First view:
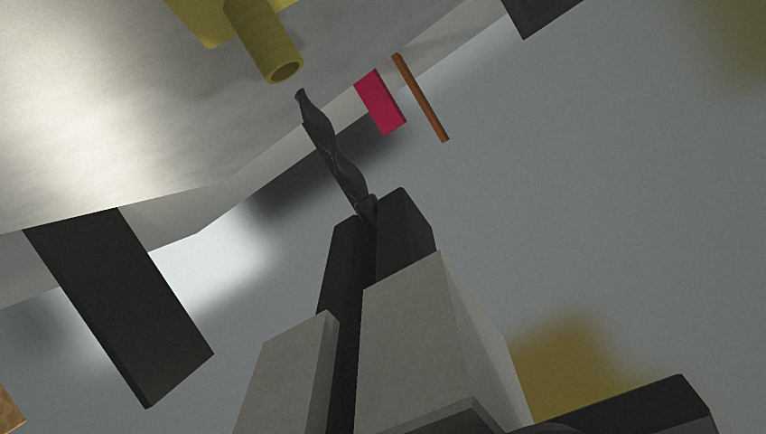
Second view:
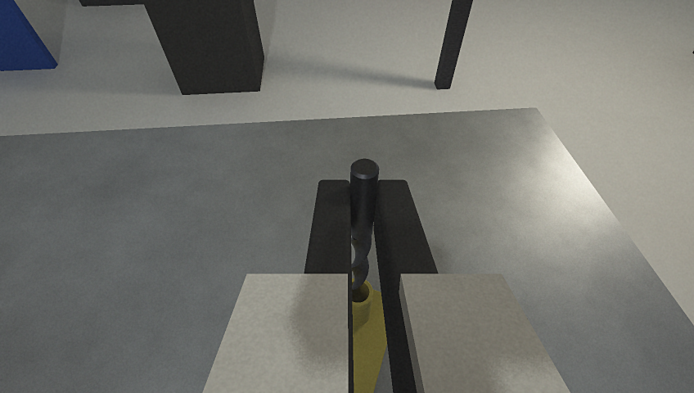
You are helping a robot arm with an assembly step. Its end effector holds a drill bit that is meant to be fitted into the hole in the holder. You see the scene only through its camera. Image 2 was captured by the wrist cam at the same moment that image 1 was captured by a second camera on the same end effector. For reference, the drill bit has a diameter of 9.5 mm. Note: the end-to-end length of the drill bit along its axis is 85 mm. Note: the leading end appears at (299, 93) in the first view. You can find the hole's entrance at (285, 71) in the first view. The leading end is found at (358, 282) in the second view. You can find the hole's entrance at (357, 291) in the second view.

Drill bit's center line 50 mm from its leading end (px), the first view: (366, 204)
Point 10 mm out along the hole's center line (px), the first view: (299, 94)
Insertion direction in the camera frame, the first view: [-0.52, -0.85, -0.07]
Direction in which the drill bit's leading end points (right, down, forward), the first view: [-0.52, -0.85, -0.07]
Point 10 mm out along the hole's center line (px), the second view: (358, 283)
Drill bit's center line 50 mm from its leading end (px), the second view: (361, 227)
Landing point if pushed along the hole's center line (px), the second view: (357, 290)
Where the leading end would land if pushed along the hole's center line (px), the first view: (286, 72)
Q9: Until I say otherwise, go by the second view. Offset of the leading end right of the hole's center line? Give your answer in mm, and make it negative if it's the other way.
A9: 0.0
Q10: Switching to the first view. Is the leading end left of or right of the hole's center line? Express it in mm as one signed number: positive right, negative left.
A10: 0.1
